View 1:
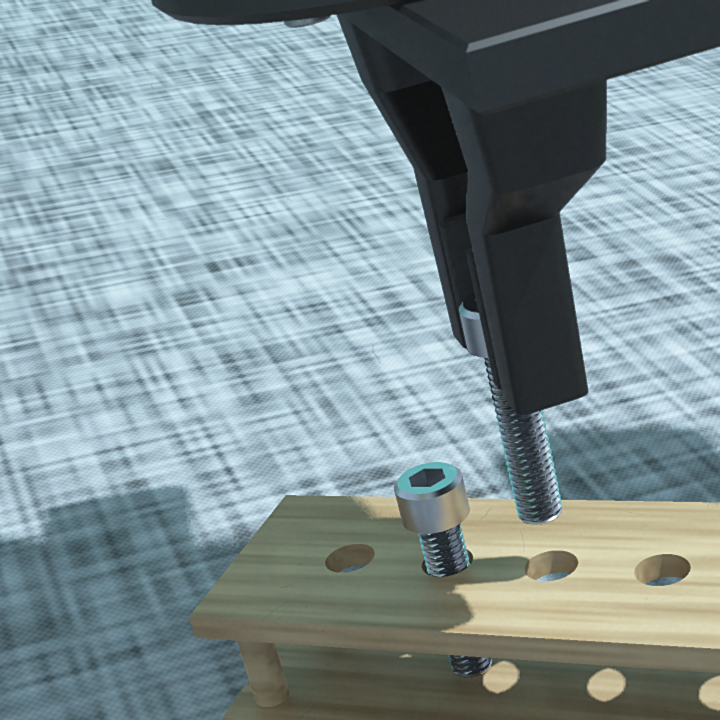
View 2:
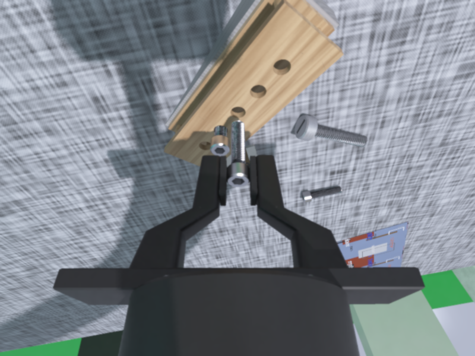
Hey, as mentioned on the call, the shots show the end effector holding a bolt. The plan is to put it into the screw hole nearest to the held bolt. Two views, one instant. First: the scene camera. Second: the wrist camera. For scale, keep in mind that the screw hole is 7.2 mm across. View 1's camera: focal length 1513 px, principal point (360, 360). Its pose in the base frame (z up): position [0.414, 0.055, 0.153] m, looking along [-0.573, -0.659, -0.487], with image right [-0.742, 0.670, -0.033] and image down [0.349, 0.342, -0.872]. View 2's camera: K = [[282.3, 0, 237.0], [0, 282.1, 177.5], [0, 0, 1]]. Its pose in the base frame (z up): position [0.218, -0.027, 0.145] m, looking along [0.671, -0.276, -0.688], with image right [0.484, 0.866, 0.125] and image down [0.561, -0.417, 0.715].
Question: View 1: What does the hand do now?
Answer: It's lined up and straight, so guide it straight in.
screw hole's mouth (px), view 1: (551, 565)
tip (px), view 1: (540, 513)
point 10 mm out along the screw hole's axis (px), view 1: (537, 501)
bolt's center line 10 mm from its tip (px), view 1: (526, 446)
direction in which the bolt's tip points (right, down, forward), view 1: [0.23, 0.89, 0.40]
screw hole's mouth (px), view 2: (238, 112)
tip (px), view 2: (237, 124)
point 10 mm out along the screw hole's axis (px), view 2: (238, 127)
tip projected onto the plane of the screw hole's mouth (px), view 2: (237, 112)
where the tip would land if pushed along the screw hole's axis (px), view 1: (551, 565)
